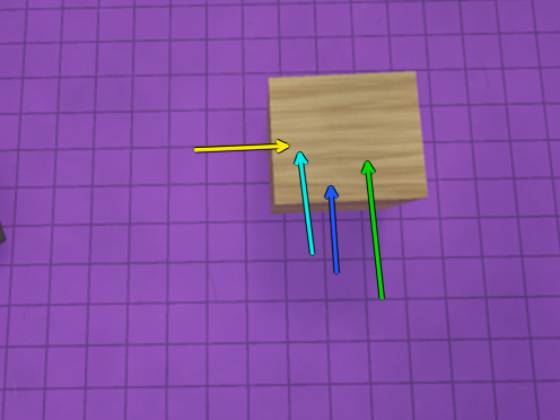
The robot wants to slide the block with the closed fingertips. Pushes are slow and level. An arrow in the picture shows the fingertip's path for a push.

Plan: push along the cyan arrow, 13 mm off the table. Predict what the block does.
It slides, and turns clockwise by about 35° (seen from above).
